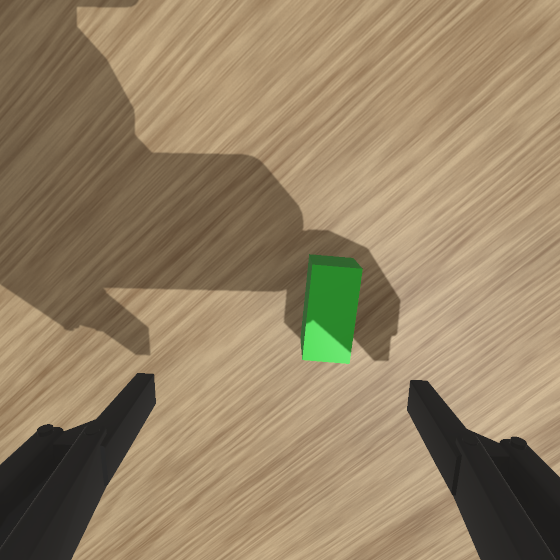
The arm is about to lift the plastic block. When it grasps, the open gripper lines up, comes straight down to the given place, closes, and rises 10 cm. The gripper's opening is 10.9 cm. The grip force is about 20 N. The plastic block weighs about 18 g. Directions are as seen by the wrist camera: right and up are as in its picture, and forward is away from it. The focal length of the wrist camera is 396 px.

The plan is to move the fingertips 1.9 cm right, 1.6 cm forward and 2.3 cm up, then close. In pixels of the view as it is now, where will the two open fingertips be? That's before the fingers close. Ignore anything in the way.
(206, 331) and (438, 337)

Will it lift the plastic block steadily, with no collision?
Yes.
